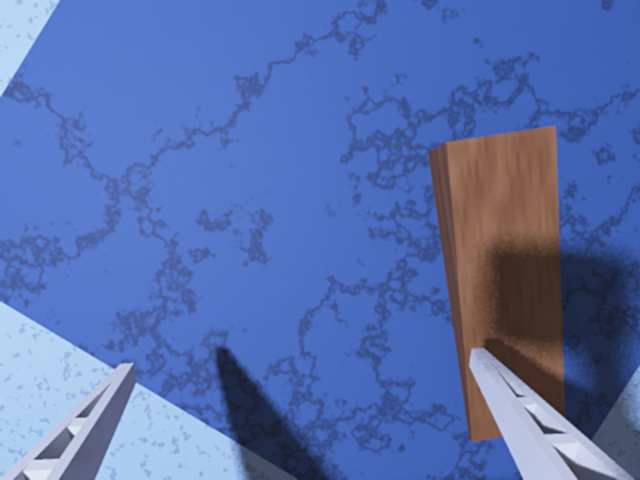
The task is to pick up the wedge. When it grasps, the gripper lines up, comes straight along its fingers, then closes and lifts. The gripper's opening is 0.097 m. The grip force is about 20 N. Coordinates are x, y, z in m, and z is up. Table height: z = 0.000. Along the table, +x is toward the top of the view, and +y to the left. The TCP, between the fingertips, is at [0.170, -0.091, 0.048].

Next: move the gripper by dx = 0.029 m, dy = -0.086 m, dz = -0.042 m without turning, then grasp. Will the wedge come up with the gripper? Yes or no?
Yes
